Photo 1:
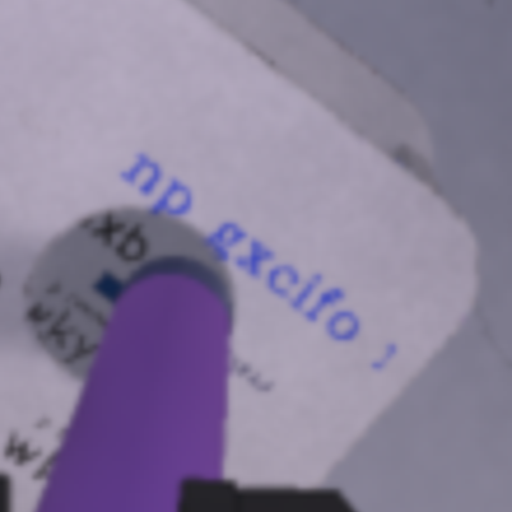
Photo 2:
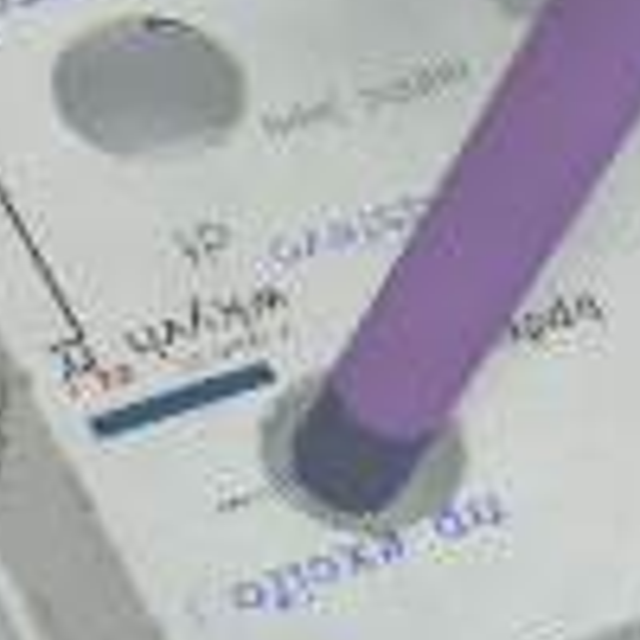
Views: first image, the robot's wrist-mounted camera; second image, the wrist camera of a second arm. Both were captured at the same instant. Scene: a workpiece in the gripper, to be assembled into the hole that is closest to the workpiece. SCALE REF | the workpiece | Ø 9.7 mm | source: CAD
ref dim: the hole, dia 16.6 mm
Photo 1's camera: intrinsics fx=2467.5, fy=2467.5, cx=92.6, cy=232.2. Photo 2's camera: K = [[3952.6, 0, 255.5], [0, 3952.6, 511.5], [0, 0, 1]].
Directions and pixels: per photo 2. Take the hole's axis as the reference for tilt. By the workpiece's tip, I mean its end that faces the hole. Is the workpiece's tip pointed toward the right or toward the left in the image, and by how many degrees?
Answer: Toward the left, 12.0°

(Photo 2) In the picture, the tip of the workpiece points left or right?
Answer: left

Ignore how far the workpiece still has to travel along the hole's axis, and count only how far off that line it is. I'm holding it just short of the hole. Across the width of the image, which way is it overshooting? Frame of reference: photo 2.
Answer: To the left.

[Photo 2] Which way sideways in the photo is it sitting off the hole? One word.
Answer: left

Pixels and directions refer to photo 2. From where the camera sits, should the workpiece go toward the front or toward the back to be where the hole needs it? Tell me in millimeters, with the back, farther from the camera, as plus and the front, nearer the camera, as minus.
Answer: +3 mm

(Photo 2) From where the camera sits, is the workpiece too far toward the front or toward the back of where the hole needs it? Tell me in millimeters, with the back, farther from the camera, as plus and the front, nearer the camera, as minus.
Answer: -3 mm

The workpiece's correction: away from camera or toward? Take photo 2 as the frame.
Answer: Away from the camera.
